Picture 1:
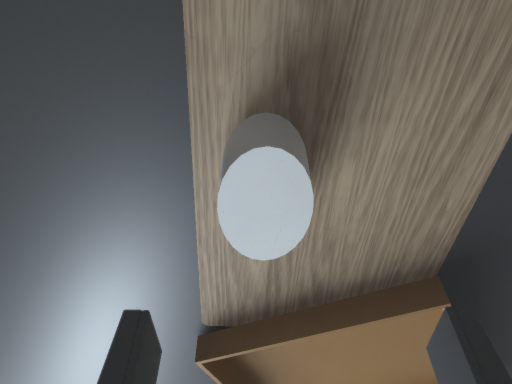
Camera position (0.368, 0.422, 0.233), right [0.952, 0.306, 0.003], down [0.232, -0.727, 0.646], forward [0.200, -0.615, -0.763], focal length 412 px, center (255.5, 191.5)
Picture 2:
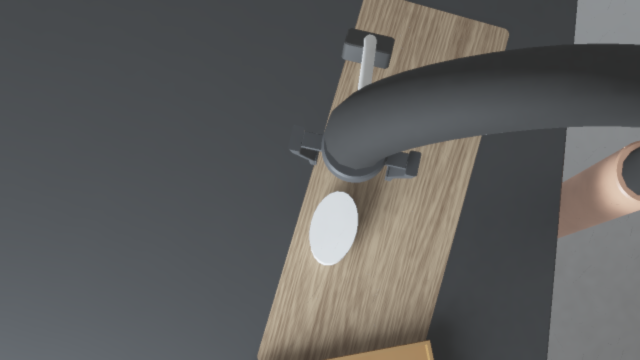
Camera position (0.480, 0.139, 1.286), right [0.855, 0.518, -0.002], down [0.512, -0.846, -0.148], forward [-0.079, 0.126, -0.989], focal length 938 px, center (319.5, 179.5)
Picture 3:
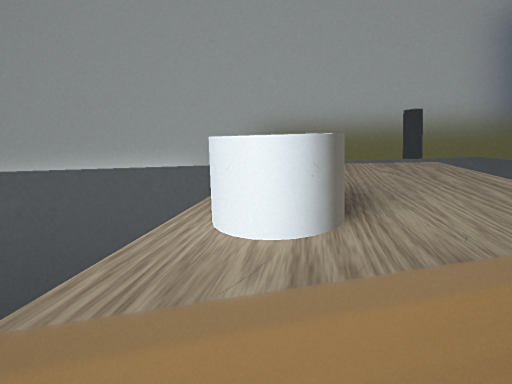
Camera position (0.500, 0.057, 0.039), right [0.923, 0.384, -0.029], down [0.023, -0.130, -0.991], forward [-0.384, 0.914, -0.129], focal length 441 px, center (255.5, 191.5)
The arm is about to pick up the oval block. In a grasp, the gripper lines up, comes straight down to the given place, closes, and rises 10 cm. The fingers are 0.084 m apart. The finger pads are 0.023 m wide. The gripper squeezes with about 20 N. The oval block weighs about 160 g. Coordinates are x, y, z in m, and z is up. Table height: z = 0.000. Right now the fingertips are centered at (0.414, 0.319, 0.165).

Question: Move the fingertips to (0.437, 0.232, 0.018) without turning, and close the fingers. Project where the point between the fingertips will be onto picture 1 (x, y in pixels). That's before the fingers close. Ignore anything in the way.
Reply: (265, 212)

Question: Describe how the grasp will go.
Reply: It's held firmly, and lifts cleanly.
